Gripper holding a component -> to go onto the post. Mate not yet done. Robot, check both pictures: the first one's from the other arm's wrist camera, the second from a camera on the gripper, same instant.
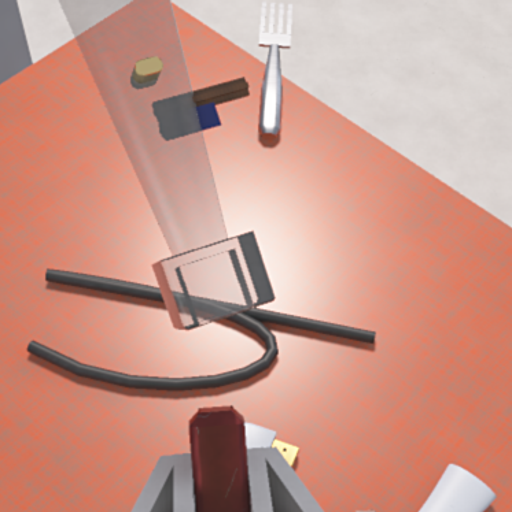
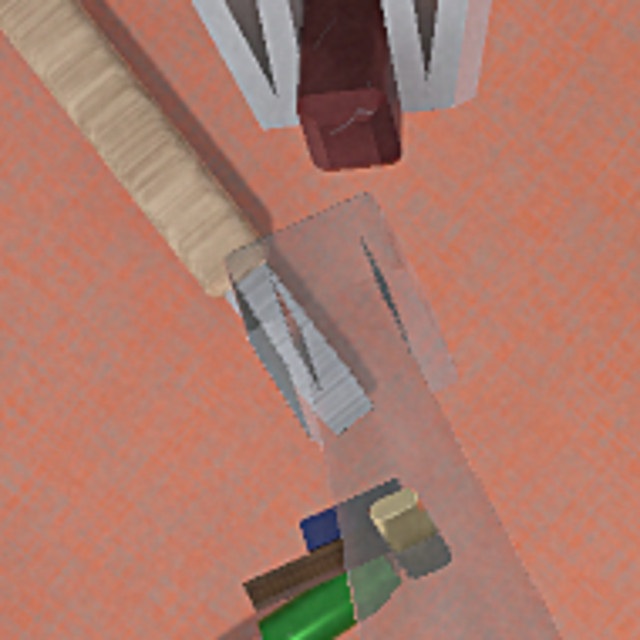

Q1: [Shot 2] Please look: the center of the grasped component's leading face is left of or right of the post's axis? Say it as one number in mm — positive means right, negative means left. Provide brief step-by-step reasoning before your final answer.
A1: Leading end at (329, 280), post at (349, 144)
Gap along the axis ≈ 10.8 mm
Pushed straight on, it lands at (333, 177)
Its miss has a component of 14.8 px left
Scale that way ≈ 14.37 px/mm
Offset = 14.8 / 14.37 = 1.0 mm
=> -1.0

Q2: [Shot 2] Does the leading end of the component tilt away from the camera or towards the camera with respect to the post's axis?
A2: Away

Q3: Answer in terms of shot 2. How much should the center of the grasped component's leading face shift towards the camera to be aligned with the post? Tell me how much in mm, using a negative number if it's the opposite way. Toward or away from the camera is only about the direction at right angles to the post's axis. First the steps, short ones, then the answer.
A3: Shot 2: leading end at (329, 280), post at (349, 144)
Shot 1: leading end at (223, 315), post at (215, 408)
Let g be the gap along the axis, d the offset away from shot 2's camera, and s the offset to the right in shot 2
s ≈ -1.0 mm
In shot 2 it looks 9.1 mm out along the axis: 0.62 g + 0.79 d = 9.1
In shot 1 it looks 11.1 mm out along the axis: 0.99 g + 0.15 d + 0.04 s = 11.1
Solving: g = 10.8 mm, d = 3.1 mm
=> 3.1

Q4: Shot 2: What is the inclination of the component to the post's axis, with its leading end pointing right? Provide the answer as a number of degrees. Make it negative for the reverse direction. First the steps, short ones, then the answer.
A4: Leading end at (329, 280)
30 mm back along its center line: (436, 583)
If it were straight, that would be at (314, 611)
The difference has a component of 119.9 px right
At about 16.49 px/mm, that's 119.9 / 16.49 = 7.3 mm
Its tail end leans asin(7.3 / 30) = 14° that way, so its leading end points left
=> -14

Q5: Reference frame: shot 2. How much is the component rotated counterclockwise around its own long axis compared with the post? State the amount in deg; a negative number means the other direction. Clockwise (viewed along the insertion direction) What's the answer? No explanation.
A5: 10

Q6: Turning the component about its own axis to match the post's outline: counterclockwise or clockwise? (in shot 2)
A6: Clockwise
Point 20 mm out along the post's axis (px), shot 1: (202, 238)
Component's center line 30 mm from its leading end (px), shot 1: (138, 64)
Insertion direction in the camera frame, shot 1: [0.06, 0.99, 0.16]
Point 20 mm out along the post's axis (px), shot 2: (342, 340)
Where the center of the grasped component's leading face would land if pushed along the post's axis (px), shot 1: (230, 404)

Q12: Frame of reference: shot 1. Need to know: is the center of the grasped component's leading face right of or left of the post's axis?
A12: Right

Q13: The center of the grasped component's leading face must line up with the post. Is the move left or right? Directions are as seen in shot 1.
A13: Left

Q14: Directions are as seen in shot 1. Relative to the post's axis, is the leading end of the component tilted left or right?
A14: Right

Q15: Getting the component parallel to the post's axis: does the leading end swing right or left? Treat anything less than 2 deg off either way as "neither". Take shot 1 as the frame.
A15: Left
